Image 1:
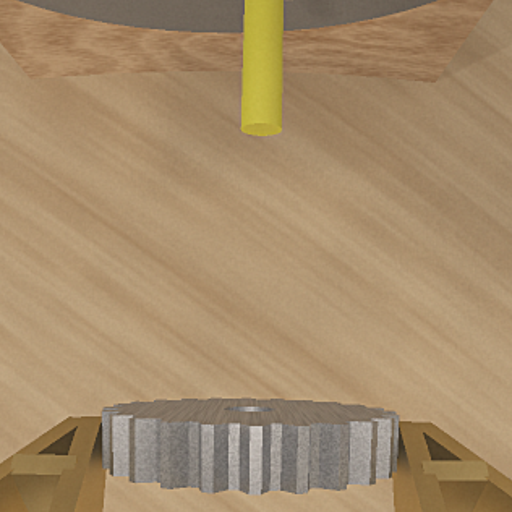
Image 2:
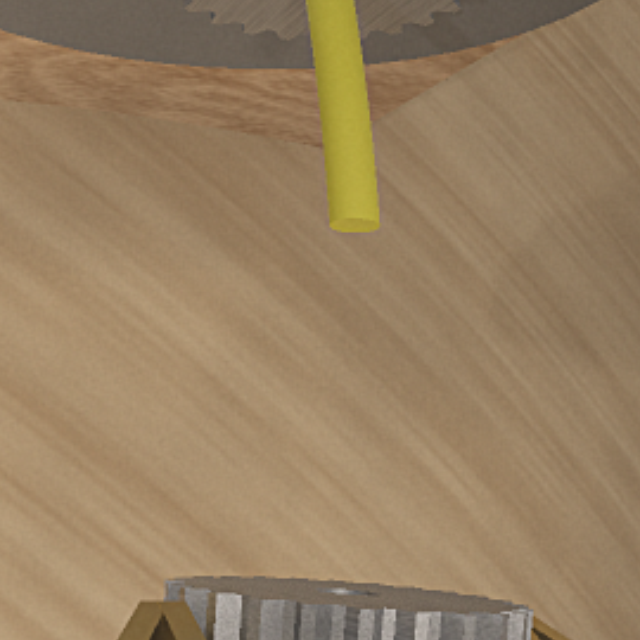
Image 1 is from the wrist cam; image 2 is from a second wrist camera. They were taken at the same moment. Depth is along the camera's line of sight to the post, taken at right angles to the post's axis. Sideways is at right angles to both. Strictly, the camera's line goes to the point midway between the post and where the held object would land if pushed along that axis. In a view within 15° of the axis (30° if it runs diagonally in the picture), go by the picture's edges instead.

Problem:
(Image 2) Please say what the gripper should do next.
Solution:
Move the grasped piece 1 mm right. Then push it straight on.
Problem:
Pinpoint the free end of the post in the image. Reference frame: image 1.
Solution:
(261, 129)
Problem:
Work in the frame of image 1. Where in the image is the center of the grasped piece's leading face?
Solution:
(250, 409)
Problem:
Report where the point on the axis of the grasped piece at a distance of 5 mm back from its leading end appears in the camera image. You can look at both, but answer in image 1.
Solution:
(249, 446)
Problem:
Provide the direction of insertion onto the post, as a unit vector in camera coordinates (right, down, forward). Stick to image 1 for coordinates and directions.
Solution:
[0.02, -0.99, -0.11]
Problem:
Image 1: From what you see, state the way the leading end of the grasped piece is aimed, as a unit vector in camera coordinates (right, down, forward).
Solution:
[0.02, -0.99, -0.12]
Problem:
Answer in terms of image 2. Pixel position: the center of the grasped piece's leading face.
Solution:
(349, 592)
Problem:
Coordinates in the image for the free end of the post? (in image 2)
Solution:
(354, 225)
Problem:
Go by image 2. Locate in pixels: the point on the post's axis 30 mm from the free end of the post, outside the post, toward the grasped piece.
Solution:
(359, 518)
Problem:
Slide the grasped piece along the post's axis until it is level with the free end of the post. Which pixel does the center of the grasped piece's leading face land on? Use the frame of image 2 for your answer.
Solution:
(348, 224)
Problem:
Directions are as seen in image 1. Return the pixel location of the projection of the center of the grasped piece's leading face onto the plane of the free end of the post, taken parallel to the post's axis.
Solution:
(255, 129)
